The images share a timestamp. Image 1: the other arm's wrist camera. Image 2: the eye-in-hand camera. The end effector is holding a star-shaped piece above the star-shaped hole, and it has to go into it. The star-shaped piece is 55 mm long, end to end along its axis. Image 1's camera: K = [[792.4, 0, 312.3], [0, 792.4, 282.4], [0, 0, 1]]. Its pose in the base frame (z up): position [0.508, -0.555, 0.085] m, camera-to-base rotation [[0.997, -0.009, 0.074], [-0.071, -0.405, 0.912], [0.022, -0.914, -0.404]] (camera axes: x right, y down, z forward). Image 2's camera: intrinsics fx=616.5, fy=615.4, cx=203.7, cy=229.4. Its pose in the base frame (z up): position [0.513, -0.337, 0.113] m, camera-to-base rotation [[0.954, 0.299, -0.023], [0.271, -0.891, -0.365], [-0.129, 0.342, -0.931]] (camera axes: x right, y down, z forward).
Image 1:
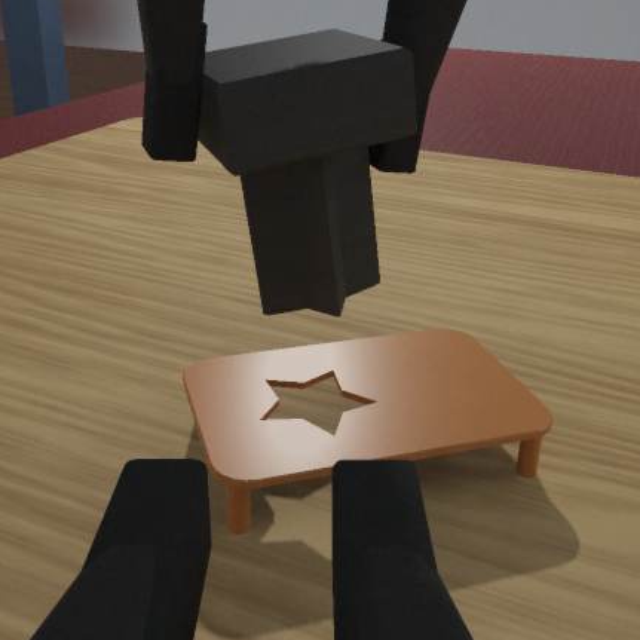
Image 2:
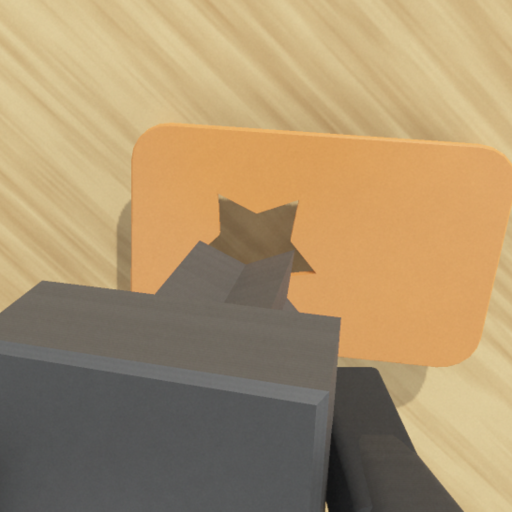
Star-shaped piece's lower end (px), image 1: (316, 293)
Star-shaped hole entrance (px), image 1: (314, 400)
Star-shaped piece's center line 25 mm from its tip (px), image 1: (302, 191)
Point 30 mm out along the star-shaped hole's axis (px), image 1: (317, 288)
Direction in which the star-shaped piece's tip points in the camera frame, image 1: [0.12, 0.89, 0.44]
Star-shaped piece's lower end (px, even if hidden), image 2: (245, 303)
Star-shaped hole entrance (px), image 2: (253, 248)
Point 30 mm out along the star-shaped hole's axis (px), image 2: (245, 308)
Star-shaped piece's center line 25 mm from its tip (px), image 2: (210, 373)
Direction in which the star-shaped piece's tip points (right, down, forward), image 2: [0.27, -0.32, 0.91]
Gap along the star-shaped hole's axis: 28.6 mm
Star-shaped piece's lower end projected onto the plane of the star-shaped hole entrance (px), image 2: (254, 247)
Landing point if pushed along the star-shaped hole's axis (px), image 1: (313, 399)
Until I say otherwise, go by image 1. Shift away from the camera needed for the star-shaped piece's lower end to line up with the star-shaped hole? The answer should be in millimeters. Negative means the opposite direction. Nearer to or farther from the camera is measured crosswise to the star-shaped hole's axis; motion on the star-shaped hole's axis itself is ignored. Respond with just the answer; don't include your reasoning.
-0.3
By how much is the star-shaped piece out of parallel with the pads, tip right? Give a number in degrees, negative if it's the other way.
16
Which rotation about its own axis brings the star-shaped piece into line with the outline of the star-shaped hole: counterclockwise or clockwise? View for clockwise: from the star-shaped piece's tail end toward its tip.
Clockwise
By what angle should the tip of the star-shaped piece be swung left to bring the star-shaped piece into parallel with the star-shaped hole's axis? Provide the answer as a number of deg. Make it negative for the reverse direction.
8
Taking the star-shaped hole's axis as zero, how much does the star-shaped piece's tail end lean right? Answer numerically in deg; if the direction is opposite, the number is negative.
-8
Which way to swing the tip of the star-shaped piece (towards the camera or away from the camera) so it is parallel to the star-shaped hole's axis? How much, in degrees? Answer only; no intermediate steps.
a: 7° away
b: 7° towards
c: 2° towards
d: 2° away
c
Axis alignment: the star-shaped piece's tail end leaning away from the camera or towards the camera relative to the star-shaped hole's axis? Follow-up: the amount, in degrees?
2° towards
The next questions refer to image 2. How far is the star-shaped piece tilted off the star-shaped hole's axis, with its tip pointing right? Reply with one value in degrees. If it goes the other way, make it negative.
8
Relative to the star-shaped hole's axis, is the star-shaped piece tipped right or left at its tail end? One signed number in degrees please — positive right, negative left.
-8
